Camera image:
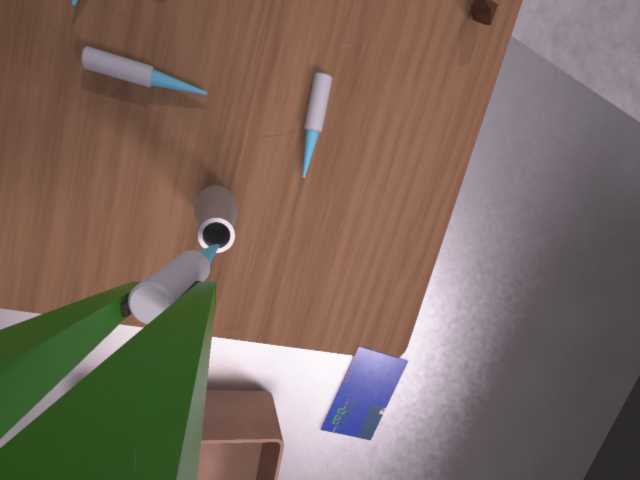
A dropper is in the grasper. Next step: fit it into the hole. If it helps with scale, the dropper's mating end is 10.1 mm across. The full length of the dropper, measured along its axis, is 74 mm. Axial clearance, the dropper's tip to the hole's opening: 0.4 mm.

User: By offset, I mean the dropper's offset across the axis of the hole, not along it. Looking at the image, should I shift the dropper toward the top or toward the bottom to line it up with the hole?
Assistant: Shift it toward the top of the image.
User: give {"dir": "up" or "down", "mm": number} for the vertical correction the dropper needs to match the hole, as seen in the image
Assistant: {"dir": "up", "mm": 4.9}
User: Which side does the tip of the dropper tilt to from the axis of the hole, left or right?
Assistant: Right
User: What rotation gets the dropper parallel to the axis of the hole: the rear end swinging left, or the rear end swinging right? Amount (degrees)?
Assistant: Right, 15°
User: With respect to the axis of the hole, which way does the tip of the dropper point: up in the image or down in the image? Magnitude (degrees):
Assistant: Down, 1°
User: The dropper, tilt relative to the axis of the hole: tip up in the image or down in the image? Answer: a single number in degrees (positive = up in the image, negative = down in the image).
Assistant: -1
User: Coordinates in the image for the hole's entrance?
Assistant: (216, 235)
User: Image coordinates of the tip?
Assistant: (217, 245)
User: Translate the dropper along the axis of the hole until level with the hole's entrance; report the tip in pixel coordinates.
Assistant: (217, 245)
